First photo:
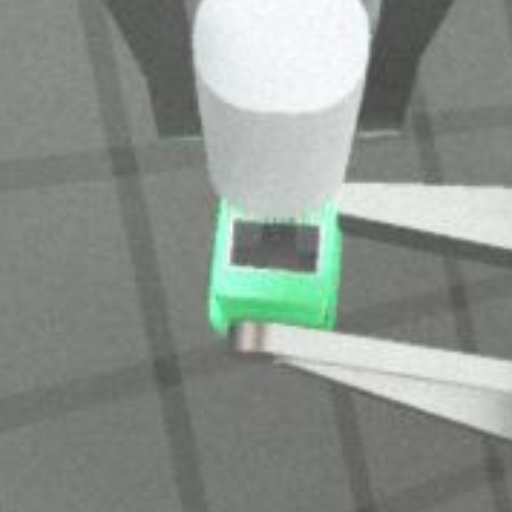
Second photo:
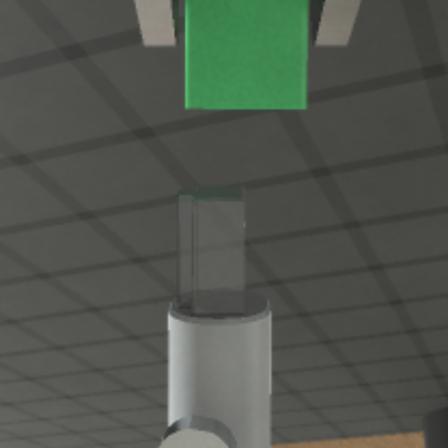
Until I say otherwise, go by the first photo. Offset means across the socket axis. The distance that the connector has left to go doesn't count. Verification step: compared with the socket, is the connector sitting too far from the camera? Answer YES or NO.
YES
